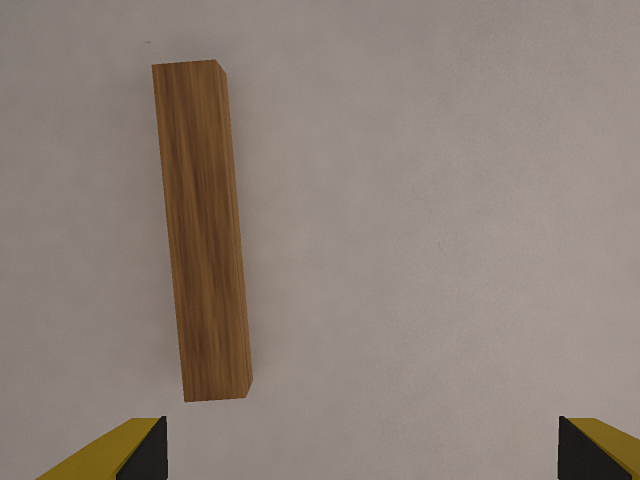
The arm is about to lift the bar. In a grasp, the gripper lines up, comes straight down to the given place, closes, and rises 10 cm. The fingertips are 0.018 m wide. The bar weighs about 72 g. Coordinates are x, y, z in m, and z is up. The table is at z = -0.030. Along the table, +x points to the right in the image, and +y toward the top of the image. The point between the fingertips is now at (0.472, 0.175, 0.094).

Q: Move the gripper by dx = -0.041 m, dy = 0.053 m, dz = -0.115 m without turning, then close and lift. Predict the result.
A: It's held firmly, and lifts cleanly.
